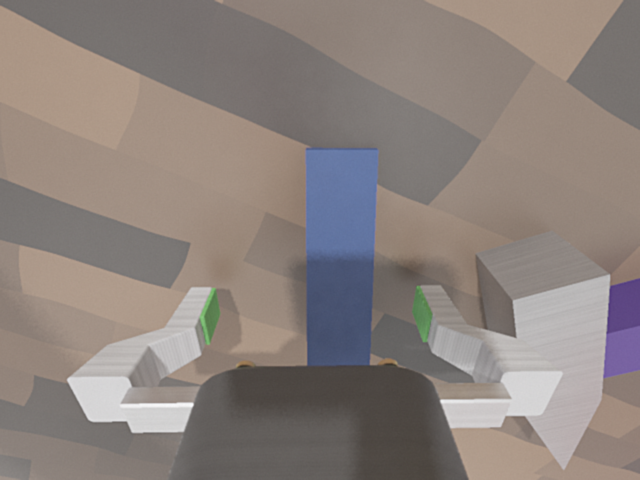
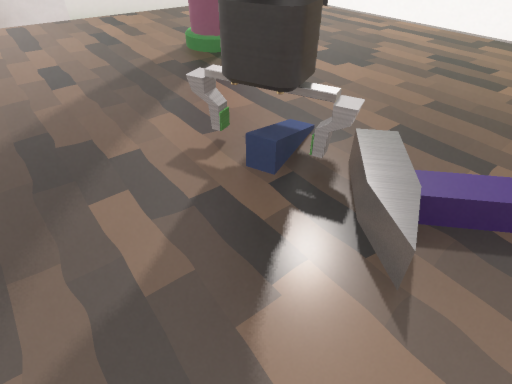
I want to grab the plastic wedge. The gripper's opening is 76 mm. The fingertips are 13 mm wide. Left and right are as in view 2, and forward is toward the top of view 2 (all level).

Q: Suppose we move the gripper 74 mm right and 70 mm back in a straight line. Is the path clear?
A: No.
